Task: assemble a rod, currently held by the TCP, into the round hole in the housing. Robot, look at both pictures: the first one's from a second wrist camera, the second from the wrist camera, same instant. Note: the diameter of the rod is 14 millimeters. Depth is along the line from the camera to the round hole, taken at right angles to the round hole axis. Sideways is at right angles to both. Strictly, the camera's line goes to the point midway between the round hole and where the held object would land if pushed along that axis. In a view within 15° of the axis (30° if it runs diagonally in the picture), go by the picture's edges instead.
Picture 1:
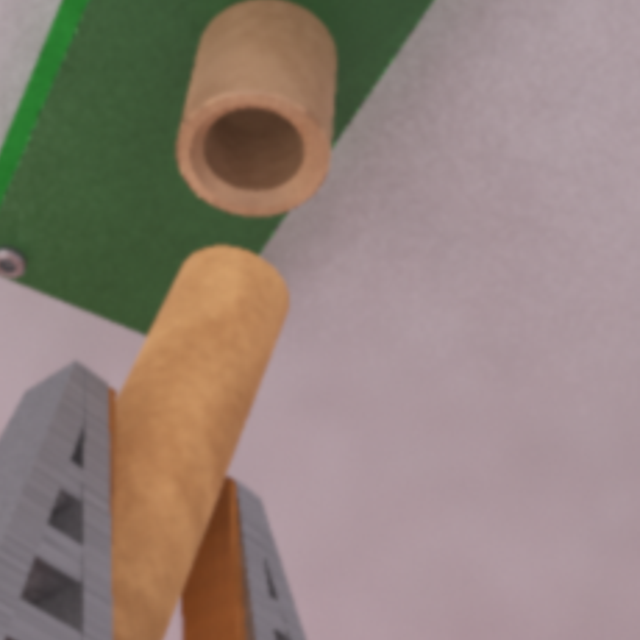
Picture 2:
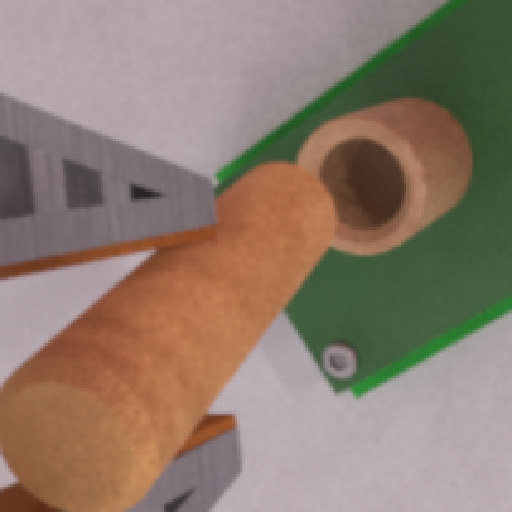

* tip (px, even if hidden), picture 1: (237, 284)
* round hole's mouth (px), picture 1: (252, 157)
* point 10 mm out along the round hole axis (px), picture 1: (245, 202)
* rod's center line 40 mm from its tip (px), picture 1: (124, 541)
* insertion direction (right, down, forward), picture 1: [0.15, -0.68, 0.72]
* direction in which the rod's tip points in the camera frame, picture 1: [0.33, -0.63, 0.70]
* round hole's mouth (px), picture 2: (357, 186)
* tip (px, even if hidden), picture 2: (286, 212)
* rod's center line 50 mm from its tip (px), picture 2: (105, 405)
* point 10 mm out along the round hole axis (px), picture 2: (330, 198)
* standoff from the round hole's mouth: 24.8 mm
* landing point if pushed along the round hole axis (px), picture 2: (359, 178)
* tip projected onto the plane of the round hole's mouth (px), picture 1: (254, 164)

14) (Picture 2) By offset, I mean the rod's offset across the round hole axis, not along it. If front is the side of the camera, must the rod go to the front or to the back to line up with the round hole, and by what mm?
To the back, 0.8 mm.

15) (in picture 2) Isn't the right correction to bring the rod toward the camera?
No

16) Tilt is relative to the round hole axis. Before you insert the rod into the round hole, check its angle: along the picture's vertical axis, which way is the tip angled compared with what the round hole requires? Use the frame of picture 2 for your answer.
Up

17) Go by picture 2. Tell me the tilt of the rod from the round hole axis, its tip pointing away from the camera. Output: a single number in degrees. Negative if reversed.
5

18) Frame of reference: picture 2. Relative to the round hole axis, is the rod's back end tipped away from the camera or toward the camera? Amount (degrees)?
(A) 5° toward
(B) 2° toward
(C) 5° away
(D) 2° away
A

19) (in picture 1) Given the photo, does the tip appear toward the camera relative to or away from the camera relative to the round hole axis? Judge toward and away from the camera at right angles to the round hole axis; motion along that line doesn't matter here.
away

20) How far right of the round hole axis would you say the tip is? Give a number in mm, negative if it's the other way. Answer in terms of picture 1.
0.4
